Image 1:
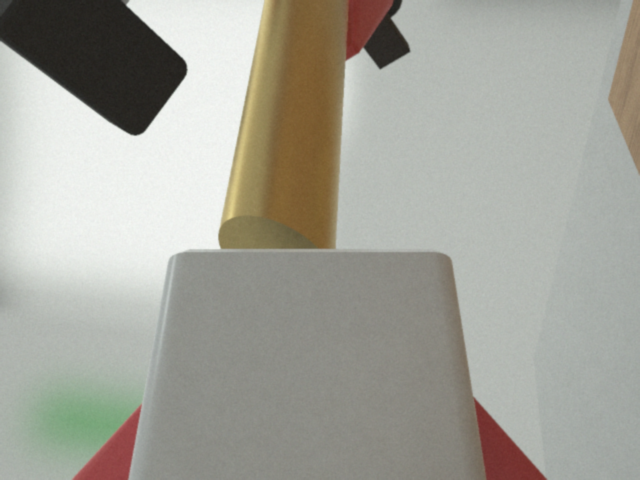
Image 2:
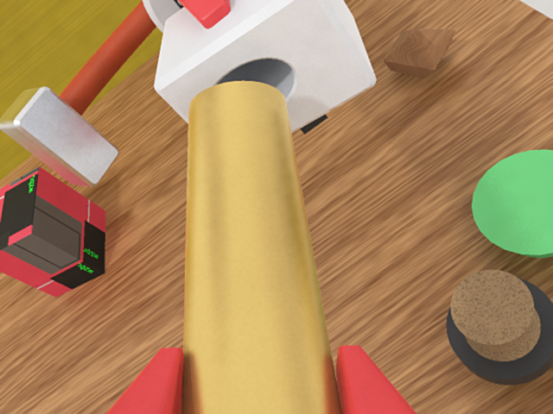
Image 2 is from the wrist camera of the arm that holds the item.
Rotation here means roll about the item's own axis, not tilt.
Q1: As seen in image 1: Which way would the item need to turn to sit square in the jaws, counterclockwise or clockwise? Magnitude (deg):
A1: counterclockwise, 3°
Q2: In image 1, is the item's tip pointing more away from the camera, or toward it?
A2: toward
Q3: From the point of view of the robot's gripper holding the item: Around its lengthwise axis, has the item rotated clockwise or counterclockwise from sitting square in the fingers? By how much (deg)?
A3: counterclockwise, 3°
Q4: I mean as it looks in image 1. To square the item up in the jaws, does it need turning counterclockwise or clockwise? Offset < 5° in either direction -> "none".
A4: none
